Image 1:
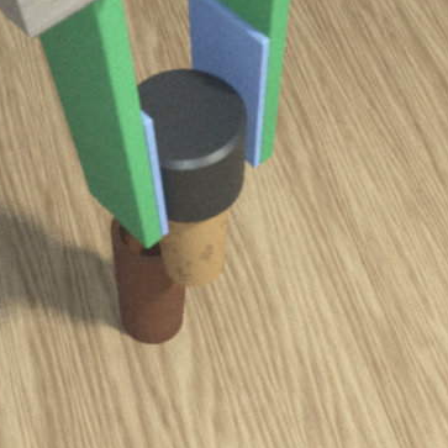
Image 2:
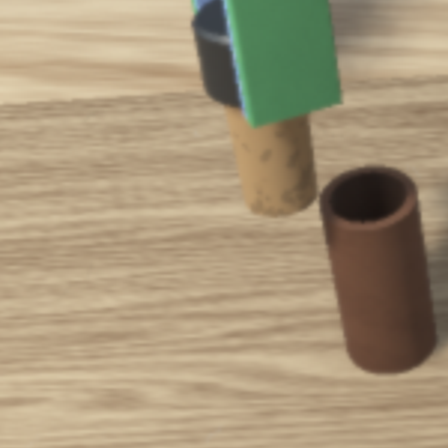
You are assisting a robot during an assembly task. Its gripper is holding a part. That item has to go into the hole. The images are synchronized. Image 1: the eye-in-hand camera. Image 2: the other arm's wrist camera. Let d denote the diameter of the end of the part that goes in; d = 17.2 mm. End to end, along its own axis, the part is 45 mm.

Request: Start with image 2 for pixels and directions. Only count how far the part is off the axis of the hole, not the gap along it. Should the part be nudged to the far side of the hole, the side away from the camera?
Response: Yes
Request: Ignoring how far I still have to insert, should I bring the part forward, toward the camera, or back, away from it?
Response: I should bring it back.
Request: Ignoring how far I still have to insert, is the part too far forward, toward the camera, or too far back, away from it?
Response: It's too far forward.
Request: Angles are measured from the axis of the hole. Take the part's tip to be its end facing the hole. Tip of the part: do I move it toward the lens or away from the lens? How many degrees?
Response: Away from the lens, 6°
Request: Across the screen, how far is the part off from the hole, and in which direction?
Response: 18.9 mm to the left
